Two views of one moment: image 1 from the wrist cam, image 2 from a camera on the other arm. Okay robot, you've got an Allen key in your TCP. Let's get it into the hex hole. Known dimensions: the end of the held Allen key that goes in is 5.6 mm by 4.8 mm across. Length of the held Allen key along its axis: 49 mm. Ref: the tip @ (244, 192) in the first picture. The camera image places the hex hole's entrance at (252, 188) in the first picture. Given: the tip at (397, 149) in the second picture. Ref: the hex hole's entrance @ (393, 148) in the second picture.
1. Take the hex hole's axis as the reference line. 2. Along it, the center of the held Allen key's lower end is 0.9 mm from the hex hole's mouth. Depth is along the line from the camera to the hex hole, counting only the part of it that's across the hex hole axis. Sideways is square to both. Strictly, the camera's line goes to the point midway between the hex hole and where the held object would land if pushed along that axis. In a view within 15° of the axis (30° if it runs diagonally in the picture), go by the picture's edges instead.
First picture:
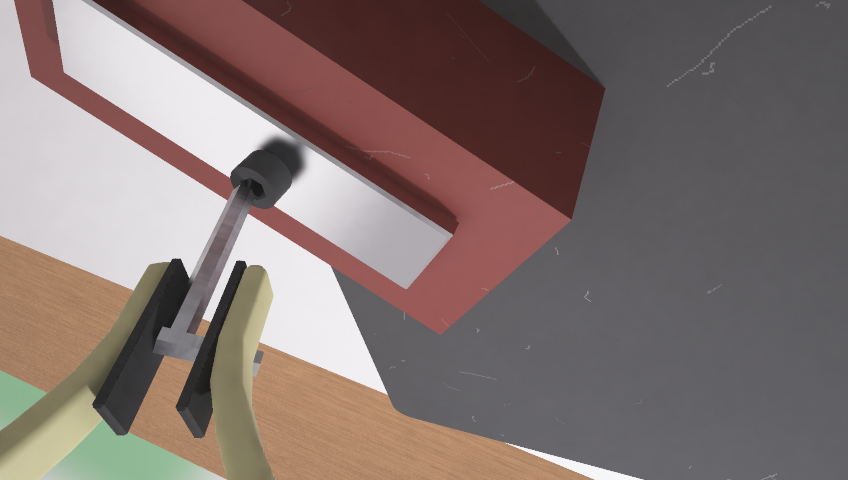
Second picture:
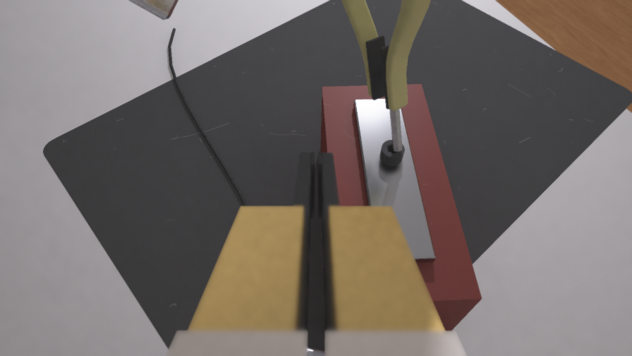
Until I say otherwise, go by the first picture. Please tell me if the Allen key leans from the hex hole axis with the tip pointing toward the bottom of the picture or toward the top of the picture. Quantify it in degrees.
13 deg up

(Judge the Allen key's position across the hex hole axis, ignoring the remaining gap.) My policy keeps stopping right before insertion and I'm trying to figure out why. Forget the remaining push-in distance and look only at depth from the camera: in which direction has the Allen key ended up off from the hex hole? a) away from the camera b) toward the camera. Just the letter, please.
a

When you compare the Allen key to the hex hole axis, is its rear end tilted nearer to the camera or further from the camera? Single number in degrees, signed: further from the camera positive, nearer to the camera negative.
-15
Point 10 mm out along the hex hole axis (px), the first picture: (228, 213)
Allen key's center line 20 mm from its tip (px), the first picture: (219, 247)
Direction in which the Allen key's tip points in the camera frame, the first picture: [0.02, -0.67, 0.74]
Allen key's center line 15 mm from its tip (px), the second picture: (395, 126)
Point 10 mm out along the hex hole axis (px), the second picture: (396, 136)
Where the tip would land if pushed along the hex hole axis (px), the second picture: (397, 150)
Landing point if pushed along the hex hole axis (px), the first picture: (246, 190)
